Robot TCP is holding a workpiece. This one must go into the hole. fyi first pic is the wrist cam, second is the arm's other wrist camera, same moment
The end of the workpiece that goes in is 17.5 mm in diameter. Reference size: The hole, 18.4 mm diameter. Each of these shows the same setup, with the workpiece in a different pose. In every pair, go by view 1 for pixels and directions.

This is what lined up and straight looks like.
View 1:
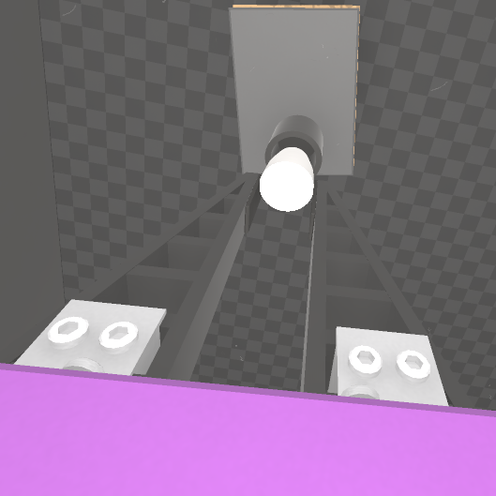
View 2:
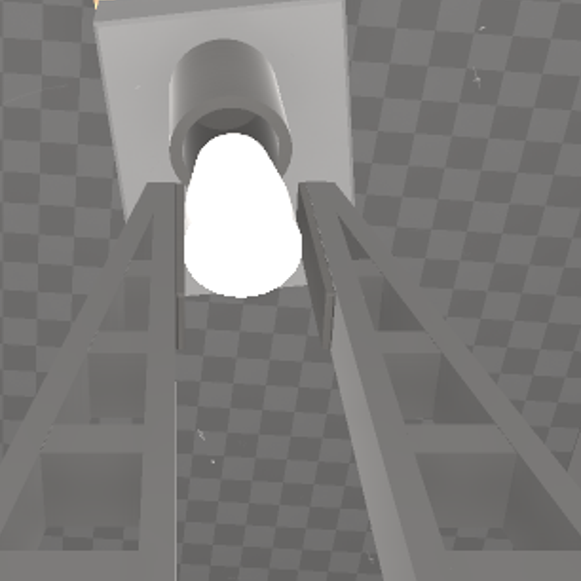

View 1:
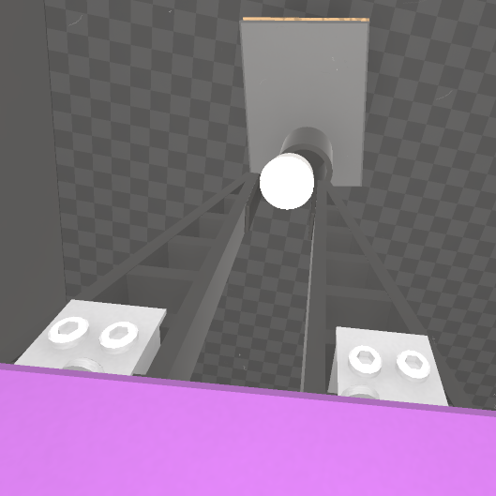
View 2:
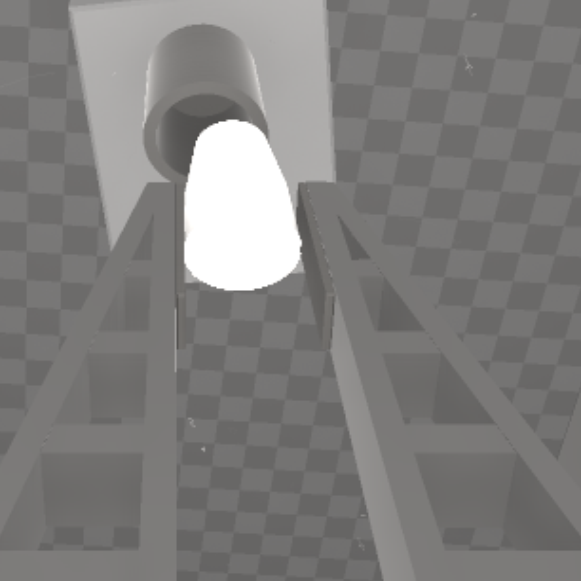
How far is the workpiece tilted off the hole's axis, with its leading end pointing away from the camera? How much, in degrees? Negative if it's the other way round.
10
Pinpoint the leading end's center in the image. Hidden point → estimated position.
(292, 170)

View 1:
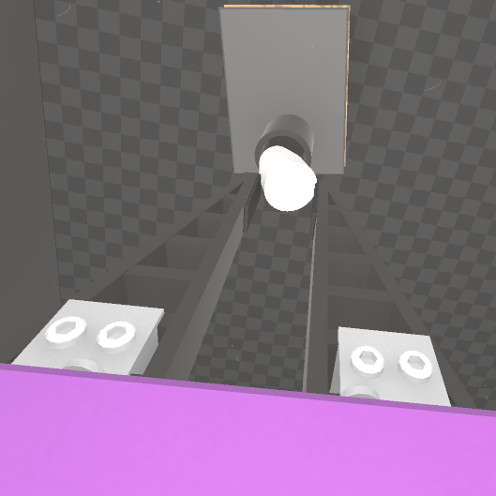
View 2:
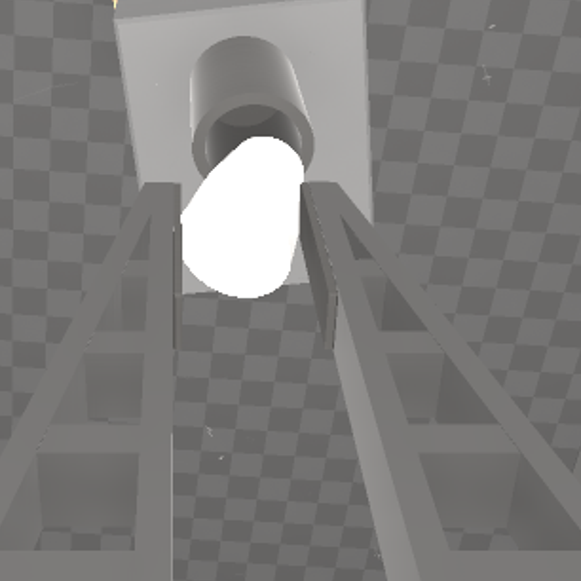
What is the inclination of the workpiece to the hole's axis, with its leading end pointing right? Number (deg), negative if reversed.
-20
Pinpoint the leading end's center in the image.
(276, 161)
